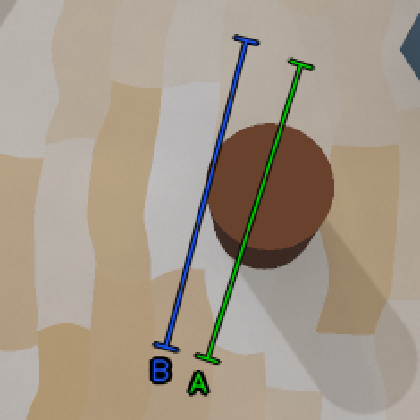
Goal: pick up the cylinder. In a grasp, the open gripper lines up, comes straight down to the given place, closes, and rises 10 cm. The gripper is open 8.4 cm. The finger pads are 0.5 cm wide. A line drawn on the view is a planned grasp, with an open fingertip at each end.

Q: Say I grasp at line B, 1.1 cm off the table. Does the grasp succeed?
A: No.
